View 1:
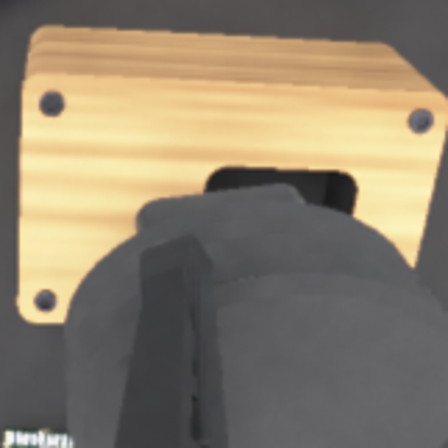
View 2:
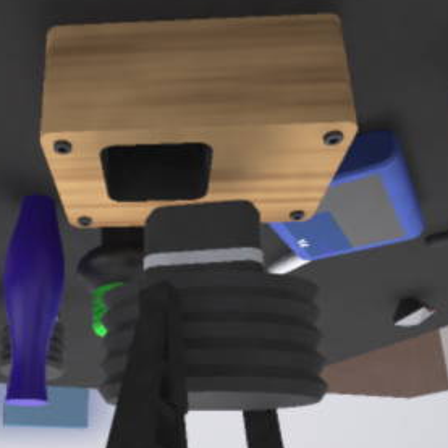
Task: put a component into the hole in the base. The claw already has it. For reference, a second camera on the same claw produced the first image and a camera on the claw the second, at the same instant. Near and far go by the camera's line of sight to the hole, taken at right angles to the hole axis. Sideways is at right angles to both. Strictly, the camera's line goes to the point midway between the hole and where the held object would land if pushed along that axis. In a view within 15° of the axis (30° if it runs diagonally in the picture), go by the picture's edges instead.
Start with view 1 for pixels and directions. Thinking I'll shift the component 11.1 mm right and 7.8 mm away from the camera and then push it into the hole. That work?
Not yet. Turn the component 9 deg clockwise, as seen from its tail end. Then make that move, and slide it straight in.
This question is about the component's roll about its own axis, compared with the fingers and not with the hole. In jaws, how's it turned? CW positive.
+24°
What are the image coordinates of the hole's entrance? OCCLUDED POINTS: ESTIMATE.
(273, 238)
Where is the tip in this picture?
(219, 259)
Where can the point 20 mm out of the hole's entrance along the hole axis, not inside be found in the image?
(294, 287)
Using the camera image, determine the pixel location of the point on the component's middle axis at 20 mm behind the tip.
(238, 312)
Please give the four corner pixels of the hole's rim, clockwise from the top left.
(206, 164), (362, 171), (335, 307), (190, 301)
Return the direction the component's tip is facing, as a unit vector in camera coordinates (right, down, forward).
[-0.06, -0.44, 0.89]
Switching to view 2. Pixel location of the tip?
(205, 224)
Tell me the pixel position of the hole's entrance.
(156, 175)
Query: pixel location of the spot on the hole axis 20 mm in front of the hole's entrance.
(157, 238)
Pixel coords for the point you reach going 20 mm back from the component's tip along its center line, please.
(207, 292)
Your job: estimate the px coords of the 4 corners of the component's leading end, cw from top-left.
(148, 207), (253, 198), (255, 240), (165, 246)
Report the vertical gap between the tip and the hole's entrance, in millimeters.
14.9
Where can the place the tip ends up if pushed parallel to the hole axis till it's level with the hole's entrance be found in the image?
(203, 178)
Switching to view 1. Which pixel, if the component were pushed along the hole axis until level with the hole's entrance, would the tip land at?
(209, 224)
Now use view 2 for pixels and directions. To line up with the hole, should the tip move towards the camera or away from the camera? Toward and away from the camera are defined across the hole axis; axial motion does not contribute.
towards
